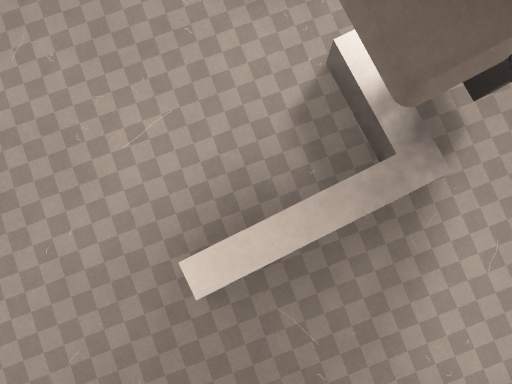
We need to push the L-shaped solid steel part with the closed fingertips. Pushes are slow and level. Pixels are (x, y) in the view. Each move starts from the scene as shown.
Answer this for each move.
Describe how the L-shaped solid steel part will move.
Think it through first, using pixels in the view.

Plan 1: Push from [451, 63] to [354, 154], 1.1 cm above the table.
Center of mass: [333, 179]
Looking along the push, its line passes 0.2 cm right of the center of mass.
That leaves almost no lever to turn it.
Answer: It slides along with almost no turn.

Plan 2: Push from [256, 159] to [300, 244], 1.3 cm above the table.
Center of mass: [333, 179]
Looking along the push, its line passes 2.3 cm right of the center of mass.
Pushing on the right turns it counterclockwise.
Answer: It slides, and turns counterclockwise by about 25° (seen from above).

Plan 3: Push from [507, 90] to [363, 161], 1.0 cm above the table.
Center of mass: [333, 179]
Looking along the push, its line passes 0.1 cm right of the center of mass.
That leaves almost no lever to turn it.
Answer: It slides along with almost no turn.

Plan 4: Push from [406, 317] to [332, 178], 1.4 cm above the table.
Center of mass: [333, 179]
Looking along the push, its line passes 0.1 cm left of the center of mass.
That leaves almost no lever to turn it.
Answer: It slides along with almost no turn.

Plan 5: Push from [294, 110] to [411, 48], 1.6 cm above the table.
Center of mass: [333, 179]
Looking along the push, its line passes 3.0 cm left of the center of mass.
Pushing on the left turns it clockwise.
Answer: It slides, and turns clockwise by about 15° (seen from above).

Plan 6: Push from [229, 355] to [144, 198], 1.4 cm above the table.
Center of mass: [333, 179]
Looking along the push, its line passes 6.6 cm left of the center of mass.
Pushing on the left turns it clockwise.
Answer: It slides, and turns clockwise by about 35° (seen from above).

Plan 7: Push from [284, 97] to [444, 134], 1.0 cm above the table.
Center of mass: [333, 179]
Looking along the push, its line passes 2.8 cm left of the center of mass.
Pushing on the left turns it clockwise.
Answer: It slides, and turns clockwise by about 25° (seen from above).
